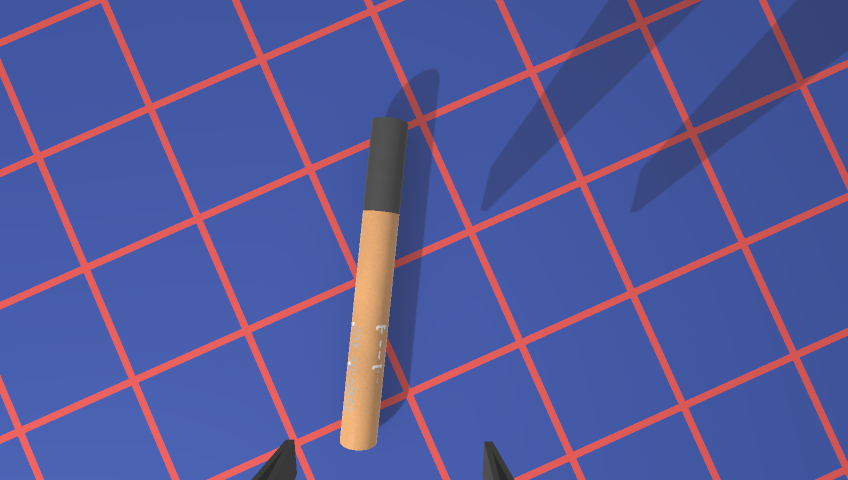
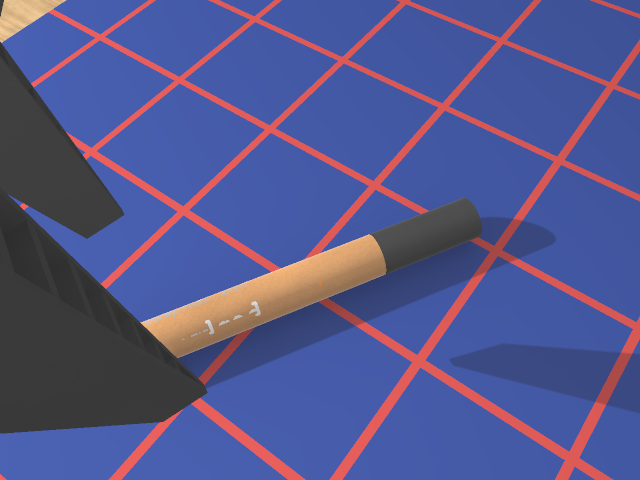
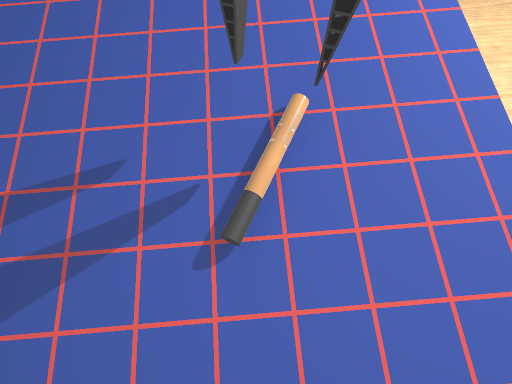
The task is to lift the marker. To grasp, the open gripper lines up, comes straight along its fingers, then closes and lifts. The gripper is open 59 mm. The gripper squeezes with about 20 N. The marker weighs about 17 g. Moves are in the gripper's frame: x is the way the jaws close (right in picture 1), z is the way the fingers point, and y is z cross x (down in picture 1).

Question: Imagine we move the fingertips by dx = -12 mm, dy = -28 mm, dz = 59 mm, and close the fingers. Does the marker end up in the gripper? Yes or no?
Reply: Yes

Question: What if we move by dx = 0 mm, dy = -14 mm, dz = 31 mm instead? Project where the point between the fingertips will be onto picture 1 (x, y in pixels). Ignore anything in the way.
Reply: (395, 364)

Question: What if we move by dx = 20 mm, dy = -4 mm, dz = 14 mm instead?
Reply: (451, 417)

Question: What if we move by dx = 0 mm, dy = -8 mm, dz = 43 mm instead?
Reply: (398, 363)

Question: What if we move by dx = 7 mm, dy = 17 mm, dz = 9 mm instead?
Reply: (411, 479)
